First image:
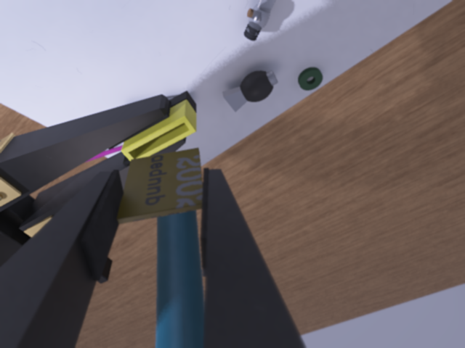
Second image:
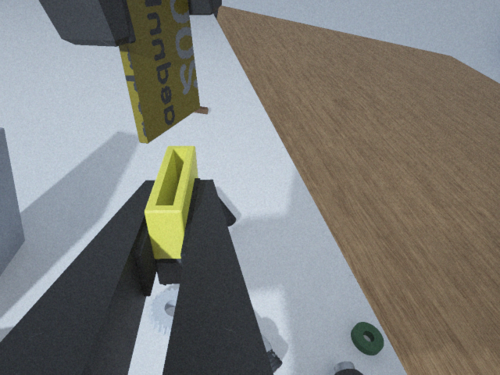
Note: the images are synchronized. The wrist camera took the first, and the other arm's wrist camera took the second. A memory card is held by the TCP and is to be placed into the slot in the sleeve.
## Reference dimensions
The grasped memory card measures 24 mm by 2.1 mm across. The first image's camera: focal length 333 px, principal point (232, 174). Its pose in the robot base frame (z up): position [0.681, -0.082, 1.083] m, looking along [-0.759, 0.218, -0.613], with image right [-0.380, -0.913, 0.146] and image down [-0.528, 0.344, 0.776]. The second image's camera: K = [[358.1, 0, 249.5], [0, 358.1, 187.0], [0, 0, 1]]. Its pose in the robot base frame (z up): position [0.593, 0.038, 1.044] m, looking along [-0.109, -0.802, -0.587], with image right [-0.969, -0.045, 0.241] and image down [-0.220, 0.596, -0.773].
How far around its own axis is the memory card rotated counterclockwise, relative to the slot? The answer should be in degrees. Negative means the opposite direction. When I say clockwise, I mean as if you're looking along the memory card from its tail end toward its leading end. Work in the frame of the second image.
-21.1
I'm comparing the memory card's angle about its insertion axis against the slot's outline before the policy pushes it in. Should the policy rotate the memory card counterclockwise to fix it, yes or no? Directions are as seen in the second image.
Yes.
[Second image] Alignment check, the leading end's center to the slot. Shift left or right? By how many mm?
left, 1.6 mm
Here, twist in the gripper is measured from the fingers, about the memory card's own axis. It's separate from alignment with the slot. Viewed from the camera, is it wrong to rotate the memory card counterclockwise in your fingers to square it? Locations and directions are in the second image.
Yes
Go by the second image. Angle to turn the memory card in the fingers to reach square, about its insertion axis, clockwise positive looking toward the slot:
+7.6°
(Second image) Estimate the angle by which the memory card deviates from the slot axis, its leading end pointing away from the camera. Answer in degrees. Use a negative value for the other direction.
-4.7
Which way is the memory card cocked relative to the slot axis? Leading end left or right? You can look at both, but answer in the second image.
right
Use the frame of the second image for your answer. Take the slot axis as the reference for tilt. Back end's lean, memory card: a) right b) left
b
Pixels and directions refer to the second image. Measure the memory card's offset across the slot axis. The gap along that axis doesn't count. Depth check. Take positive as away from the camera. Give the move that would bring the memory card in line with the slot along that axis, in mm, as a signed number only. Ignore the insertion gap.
-3.5
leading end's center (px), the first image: (165, 155)
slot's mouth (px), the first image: (158, 141)
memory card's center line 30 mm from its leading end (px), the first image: (161, 209)
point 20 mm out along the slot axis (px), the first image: (153, 173)
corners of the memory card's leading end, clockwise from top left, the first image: (131, 159), (198, 147), (199, 152), (132, 164)
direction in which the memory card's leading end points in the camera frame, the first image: [-0.13, -0.55, 0.83]
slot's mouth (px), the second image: (173, 173)
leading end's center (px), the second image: (173, 123)
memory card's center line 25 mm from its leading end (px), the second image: (154, 3)
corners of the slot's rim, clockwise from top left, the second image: (173, 148), (187, 148), (173, 205), (155, 205)
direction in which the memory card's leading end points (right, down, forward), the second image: [0.05, 0.86, 0.50]
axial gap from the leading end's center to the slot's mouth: 11.3 mm
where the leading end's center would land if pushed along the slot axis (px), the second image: (178, 165)
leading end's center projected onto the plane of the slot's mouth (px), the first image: (167, 138)
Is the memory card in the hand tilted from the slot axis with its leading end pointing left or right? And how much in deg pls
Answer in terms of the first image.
left, 1.3 degrees
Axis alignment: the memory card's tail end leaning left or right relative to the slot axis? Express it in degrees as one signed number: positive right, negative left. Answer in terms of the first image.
+1.3
